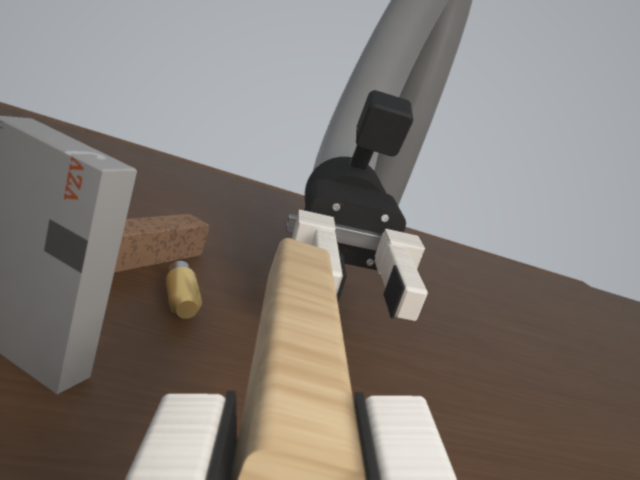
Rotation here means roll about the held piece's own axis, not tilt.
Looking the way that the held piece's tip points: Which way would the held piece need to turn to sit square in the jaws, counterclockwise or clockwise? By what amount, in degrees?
Counterclockwise, 17°
